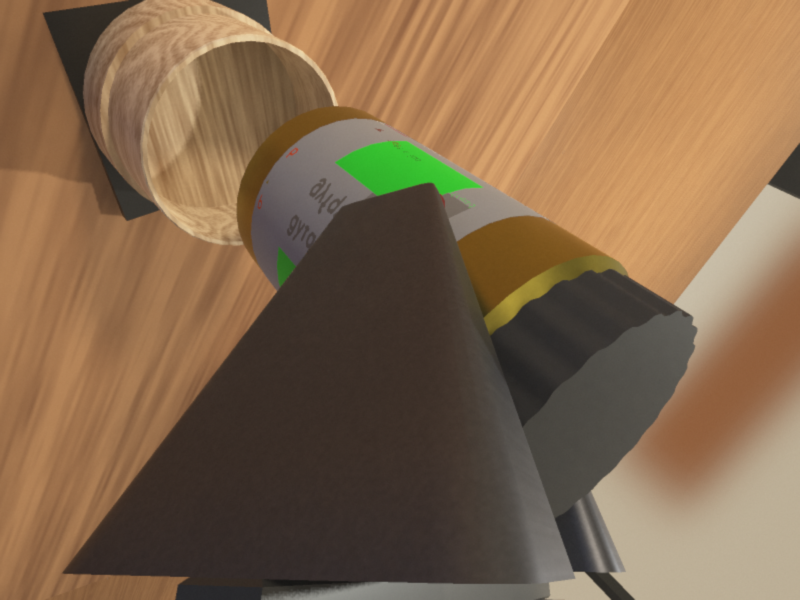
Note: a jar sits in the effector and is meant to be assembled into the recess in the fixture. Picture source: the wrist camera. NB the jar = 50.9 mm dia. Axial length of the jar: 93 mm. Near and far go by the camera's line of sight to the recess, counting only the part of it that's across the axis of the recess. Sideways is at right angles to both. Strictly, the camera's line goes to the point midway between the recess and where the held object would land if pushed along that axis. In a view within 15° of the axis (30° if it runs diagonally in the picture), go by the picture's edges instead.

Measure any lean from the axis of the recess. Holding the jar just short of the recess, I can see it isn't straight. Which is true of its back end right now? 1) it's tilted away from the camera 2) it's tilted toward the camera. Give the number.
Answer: 2
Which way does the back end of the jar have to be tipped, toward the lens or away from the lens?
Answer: Away from the lens
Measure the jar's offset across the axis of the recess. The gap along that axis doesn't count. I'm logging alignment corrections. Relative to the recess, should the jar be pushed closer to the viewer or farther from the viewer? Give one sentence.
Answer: It should be pushed closer to the viewer.
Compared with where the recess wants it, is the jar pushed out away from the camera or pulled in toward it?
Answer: Pushed out
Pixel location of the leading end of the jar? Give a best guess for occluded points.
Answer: (325, 198)
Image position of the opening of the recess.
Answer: (253, 151)
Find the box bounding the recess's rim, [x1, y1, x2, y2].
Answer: [147, 41, 337, 241]
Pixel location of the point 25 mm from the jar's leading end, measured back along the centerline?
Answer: (372, 240)
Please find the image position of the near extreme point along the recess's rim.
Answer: (167, 86)
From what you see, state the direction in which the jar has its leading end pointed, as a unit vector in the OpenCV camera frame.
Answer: [-0.55, -0.53, 0.64]
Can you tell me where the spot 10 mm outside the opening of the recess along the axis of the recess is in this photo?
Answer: (269, 163)
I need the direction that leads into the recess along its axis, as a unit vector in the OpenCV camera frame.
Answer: [-0.63, -0.52, 0.58]
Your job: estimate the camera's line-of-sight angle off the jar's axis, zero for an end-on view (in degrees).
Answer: 36.6
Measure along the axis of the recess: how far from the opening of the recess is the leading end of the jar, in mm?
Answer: 31 mm
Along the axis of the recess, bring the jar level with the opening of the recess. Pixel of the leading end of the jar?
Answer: (270, 158)
